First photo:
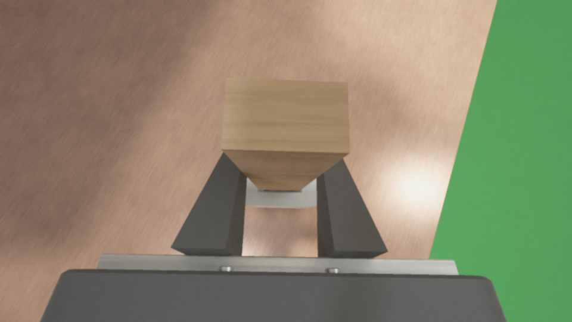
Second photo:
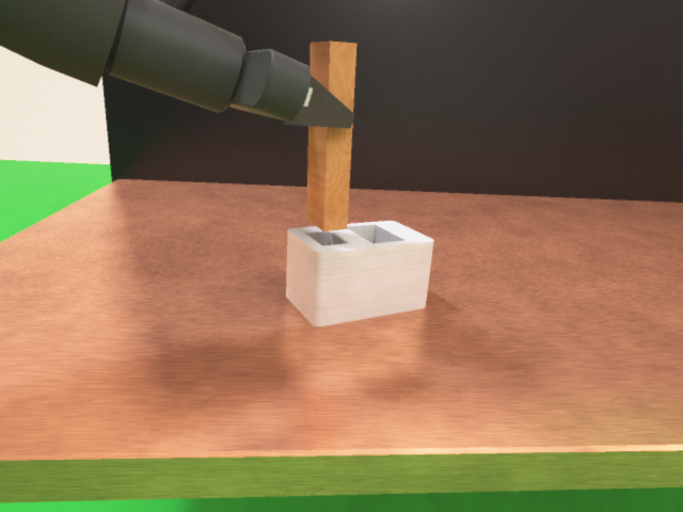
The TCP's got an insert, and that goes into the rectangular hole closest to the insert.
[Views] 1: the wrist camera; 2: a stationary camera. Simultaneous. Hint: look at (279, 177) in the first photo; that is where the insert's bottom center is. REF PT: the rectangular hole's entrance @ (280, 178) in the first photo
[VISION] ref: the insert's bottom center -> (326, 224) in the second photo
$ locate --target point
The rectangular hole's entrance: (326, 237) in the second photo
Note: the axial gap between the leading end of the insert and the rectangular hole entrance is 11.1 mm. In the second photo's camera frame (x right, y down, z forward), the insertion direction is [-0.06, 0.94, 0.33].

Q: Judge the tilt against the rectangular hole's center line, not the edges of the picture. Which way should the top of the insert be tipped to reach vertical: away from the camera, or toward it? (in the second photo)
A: away

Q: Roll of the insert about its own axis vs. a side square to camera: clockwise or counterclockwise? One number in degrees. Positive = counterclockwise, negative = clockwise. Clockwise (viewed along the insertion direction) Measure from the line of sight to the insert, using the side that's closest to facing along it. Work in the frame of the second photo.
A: 25.6

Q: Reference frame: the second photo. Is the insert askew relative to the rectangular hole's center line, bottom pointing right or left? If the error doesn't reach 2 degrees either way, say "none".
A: none
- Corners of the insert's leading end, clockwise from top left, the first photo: (259, 164), (300, 166), (300, 190), (258, 189)
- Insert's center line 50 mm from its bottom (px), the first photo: (281, 167)
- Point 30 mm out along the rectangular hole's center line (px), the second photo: (328, 201)
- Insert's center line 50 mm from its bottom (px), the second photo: (328, 161)
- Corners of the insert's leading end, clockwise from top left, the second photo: (306, 219), (328, 217), (347, 229), (323, 231)
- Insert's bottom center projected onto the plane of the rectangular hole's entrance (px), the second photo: (325, 237)
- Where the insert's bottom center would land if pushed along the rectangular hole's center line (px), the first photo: (279, 179)
